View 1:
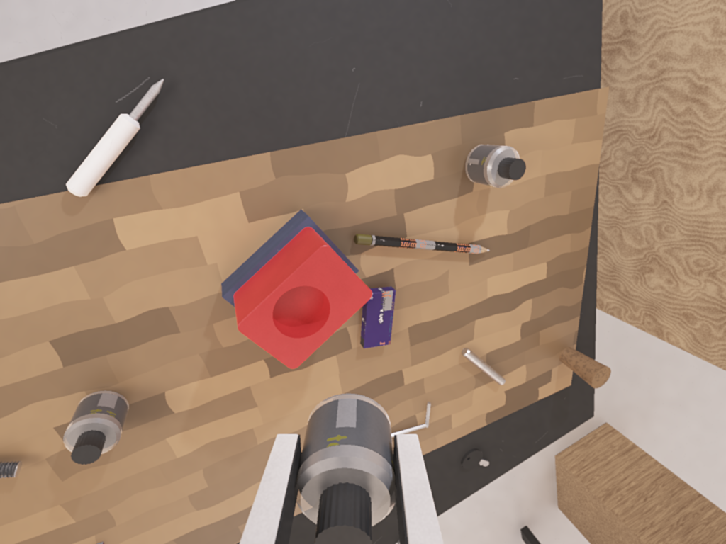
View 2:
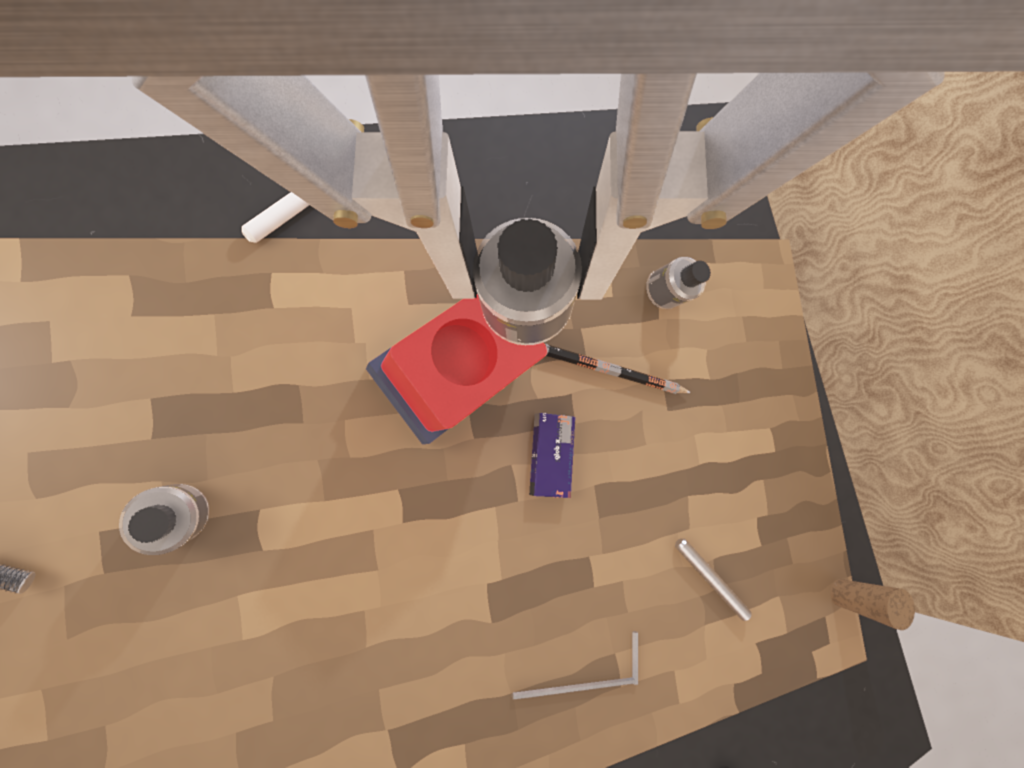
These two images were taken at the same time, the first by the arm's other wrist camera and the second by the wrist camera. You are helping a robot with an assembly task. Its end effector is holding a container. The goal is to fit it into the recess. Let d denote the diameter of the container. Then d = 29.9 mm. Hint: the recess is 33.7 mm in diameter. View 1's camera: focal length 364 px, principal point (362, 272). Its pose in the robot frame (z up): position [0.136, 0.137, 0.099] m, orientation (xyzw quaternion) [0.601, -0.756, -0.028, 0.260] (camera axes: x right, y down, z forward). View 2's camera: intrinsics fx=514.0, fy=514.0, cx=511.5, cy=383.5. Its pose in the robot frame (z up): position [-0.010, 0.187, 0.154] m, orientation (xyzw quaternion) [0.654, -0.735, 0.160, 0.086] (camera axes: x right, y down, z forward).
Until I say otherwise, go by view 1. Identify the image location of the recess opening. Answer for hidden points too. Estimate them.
(302, 312)
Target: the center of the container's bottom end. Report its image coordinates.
(349, 423)
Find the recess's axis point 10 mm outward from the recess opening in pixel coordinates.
(306, 320)
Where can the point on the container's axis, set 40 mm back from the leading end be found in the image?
(343, 535)
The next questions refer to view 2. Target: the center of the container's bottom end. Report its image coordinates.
(526, 302)
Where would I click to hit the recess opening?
(465, 351)
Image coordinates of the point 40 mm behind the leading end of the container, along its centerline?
(527, 250)
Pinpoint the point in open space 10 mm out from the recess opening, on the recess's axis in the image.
(470, 348)
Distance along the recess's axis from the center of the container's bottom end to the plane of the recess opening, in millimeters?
88.9 mm
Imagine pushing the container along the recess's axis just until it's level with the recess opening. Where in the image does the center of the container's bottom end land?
(461, 351)
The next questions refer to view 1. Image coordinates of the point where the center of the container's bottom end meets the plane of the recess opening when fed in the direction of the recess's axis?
(298, 313)
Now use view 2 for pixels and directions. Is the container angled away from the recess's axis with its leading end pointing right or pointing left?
right
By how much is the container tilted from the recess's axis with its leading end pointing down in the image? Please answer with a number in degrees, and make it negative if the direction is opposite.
2
